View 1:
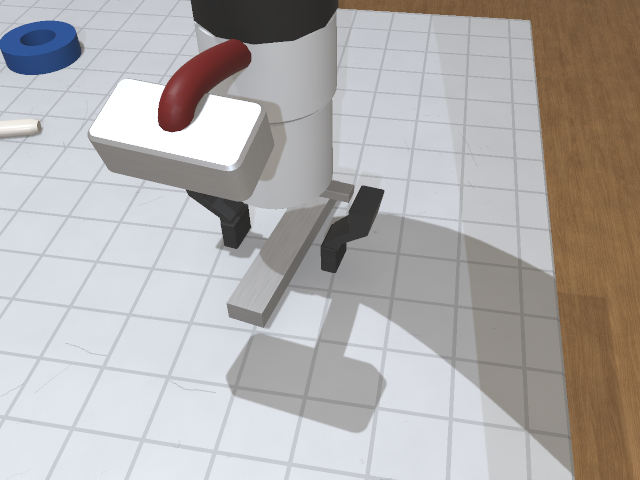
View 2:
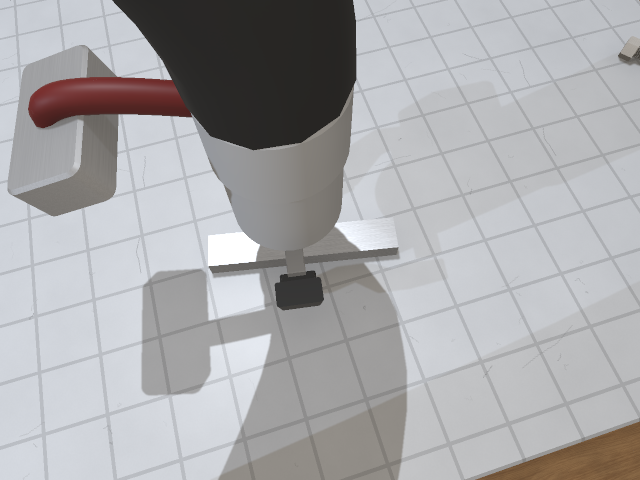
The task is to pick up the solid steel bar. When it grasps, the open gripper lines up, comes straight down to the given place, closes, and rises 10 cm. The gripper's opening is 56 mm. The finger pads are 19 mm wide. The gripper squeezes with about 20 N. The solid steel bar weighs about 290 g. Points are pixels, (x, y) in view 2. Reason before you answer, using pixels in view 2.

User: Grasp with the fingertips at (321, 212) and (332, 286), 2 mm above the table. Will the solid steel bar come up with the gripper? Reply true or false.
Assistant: Way in: clear.
The fingers overlap it by 11 mm from their tips.
Width at the pads: 22 mm
Once gripped, the pads press on it head-on.
Weight: about 290 g
Center of mass: (302, 245), 16 mm horizontally from the middle of where it's gripped
The pads can hold that.
Answer: true
